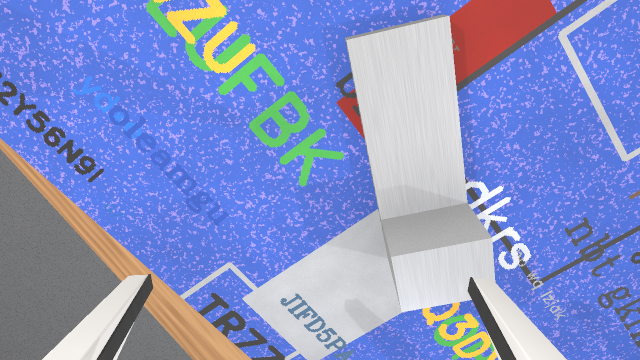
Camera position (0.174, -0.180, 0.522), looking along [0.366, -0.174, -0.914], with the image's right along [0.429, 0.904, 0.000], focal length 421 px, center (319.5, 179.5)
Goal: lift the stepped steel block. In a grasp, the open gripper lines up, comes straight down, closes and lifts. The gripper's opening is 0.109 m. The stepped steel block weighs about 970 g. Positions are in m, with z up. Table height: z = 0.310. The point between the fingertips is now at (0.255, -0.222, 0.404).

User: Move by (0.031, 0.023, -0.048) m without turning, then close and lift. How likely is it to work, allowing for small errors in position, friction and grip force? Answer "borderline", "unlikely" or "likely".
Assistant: borderline

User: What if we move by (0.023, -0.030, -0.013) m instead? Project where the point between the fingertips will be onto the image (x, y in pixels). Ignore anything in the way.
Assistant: (268, 331)

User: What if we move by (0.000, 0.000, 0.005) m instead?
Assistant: (310, 292)

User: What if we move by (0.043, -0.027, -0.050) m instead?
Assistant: (301, 302)
